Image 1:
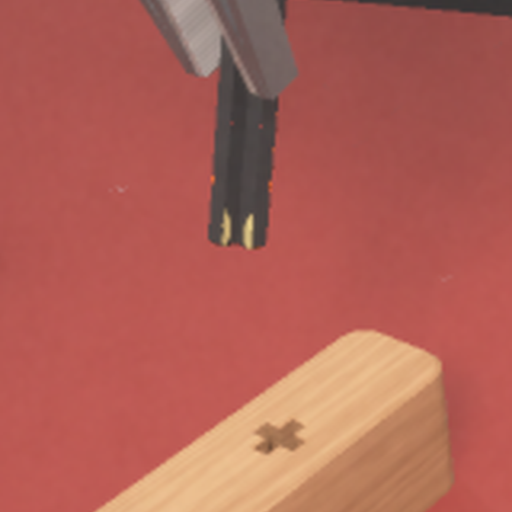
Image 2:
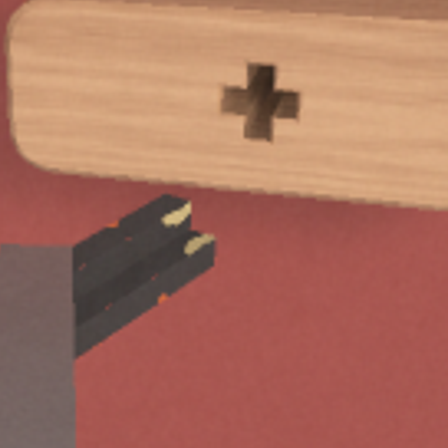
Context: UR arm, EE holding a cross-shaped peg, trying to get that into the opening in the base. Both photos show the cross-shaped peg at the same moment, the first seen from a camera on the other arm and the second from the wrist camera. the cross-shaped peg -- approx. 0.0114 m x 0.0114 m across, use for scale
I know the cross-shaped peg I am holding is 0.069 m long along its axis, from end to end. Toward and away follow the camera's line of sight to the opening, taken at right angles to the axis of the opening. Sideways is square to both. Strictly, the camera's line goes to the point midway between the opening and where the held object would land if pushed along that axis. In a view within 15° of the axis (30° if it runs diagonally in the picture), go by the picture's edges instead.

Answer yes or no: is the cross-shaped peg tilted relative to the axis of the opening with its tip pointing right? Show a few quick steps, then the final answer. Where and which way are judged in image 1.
Tip at (237, 241)
20 mm back along its center line: (245, 137)
If it were straight, that would be at (217, 145)
The difference has a component of 29.2 px right
At about 5.55 px/mm, that's 29.2 / 5.55 = 5.3 mm
Its tail end leans asin(5.3 / 20) = 15° that way, so its tip points left
=> no
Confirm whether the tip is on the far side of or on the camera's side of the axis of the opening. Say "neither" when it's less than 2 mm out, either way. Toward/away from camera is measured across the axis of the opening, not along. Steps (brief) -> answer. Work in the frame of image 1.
Image 1: tip at (237, 241), opening at (279, 435)
Image 2: tip at (179, 237), opening at (258, 104)
Let g be the gap along the axis, d the offset away from image 1's camera, and s the offset to the right in image 1
s ≈ -0.4 mm
In image 1 it looks 37.4 mm out along the axis: 0.8 g + 0.6 d = 37.4
In image 2 it looks 18.8 mm out along the axis: 0.35 g + 0.91 d - 0.21 s = 18.8
Solving: g = 44.0 mm, d = 3.6 mm
=> far side
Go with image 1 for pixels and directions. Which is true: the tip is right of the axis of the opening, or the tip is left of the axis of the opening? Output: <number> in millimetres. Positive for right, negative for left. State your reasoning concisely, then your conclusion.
Tip at (237, 241), opening at (279, 435)
Gap along the axis ≈ 44.1 mm
Pushed straight in, it lands at (275, 425)
Its miss has a component of 2.0 px left
Scale that way ≈ 4.87 px/mm
Offset = 2.0 / 4.87 = 0.4 mm
=> -0.4
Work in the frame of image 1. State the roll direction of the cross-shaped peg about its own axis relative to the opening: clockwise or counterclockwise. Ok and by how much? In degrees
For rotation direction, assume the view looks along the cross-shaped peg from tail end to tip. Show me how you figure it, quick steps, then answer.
Across its tip, its midline runs from (217, 245) to (257, 238)
Matched to the opening, that would run from (217, 245) to (256, 238)
So it's rolled about 2° clockwise
=> clockwise, 2°
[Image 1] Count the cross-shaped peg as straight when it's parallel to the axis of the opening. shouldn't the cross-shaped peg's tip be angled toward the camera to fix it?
no
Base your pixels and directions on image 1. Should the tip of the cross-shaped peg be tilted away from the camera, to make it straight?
Yes
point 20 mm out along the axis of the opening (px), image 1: (263, 355)
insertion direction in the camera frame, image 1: [0.06, 0.78, 0.62]
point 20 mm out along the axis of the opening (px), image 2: (232, 149)
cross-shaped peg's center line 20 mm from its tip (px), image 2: (85, 296)
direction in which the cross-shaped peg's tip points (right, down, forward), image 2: [0.59, -0.42, 0.69]
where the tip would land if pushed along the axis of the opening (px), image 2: (245, 121)
